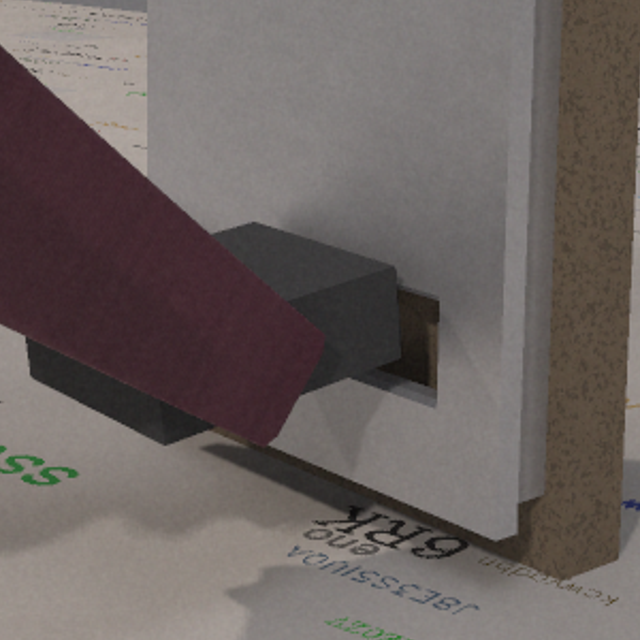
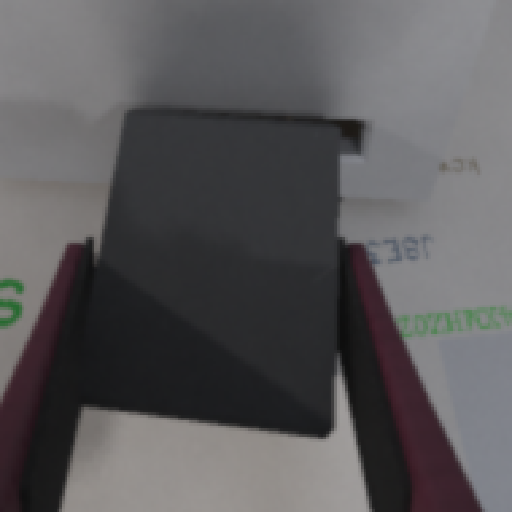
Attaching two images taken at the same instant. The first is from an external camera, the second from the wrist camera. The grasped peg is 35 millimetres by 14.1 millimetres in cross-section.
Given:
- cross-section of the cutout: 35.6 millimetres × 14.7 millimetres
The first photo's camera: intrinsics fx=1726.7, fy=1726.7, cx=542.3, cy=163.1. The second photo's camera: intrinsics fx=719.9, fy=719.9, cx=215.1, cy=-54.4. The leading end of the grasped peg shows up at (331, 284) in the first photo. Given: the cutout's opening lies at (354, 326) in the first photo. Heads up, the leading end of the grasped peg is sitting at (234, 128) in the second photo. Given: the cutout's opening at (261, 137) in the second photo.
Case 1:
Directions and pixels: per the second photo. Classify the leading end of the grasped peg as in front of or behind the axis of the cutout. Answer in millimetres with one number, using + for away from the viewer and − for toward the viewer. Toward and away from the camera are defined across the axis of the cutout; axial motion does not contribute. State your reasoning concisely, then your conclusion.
The second photo: leading end at (234, 128), cutout at (261, 137)
The first photo: leading end at (331, 284), cutout at (354, 326)
Let g be the gap along the axis, d the offset away from the second photo's camera, and s the offset to the right in the second photo
s ≈ -4.7 mm
In the second photo it looks -1.2 mm out along the axis: 0.9 g + 0.44 d + 0.01 s = -1.2
In the first photo it looks -6.8 mm across the axis (down is positive): 0.91 d + 0.41 s = -6.8
Solving: g = 1.3 mm, d = -5.4 mm
=> -5.4
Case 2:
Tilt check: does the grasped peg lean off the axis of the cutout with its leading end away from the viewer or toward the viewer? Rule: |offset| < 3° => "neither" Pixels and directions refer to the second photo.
Toward
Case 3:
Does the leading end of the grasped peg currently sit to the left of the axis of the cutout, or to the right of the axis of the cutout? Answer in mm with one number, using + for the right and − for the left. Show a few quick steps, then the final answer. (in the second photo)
Leading end at (234, 128), cutout at (261, 137)
Gap along the axis ≈ 1.3 mm
Pushed straight in, it lands at (234, 121)
Its miss has a component of 27.3 px to the left
Scale that way ≈ 5.76 px/mm
Offset = 27.3 / 5.76 = 4.7 mm
=> -4.7
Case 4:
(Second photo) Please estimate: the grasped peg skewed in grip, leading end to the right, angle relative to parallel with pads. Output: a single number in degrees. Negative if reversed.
6
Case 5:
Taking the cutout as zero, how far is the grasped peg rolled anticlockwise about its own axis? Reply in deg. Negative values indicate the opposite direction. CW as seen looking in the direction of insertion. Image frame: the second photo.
-1
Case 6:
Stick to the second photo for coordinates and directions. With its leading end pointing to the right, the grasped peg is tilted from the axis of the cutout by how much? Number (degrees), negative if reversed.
1
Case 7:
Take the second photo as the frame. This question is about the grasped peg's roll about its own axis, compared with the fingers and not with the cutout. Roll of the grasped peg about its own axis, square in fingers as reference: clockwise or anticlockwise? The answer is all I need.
Anticlockwise
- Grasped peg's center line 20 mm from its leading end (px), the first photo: (219, 321)
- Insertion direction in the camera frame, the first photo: [0.70, -0.09, 0.70]
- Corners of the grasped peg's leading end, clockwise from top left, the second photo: (134, 108), (332, 123), (329, 146), (146, 132)
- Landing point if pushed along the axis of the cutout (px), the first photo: (338, 283)
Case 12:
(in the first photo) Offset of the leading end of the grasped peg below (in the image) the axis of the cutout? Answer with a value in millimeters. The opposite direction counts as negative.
-6.8
